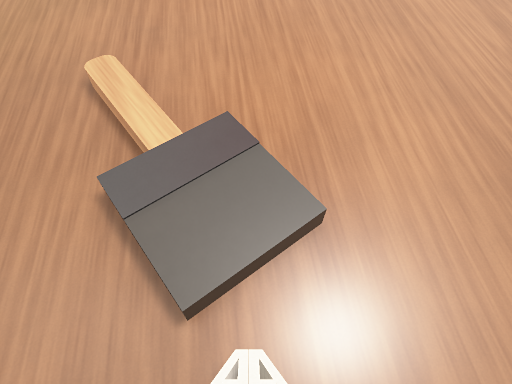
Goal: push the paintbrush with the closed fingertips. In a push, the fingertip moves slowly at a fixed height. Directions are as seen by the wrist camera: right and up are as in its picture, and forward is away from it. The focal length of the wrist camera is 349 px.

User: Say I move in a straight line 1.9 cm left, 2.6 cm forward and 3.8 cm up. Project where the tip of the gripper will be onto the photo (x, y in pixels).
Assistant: (203, 235)

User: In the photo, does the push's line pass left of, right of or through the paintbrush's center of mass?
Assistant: Through it

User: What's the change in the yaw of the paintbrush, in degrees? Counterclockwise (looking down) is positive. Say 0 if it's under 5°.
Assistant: 0

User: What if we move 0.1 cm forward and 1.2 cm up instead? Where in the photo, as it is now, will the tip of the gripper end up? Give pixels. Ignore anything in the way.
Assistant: (248, 324)
